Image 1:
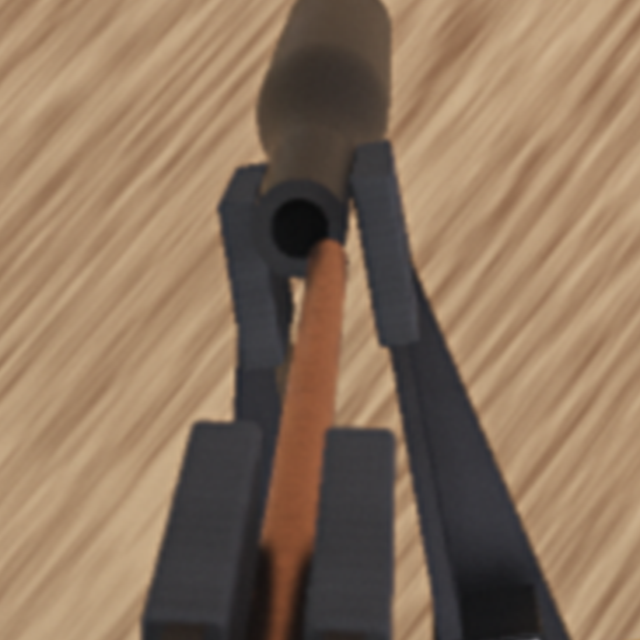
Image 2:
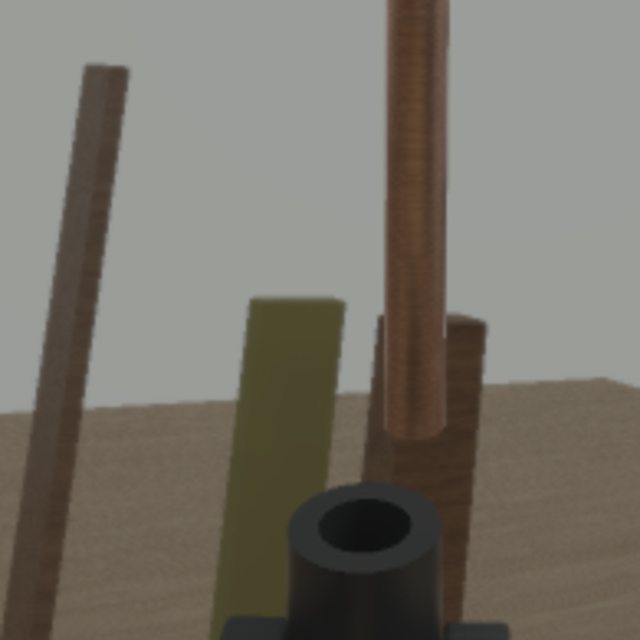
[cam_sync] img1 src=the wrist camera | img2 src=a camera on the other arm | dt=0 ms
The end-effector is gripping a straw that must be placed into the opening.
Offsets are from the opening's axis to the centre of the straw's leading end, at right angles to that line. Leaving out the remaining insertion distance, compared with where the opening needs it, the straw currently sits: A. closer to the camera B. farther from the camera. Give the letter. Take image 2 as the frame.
A

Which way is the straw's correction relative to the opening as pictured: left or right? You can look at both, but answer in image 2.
Left

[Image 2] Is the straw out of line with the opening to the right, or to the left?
right

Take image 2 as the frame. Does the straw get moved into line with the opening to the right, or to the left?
left
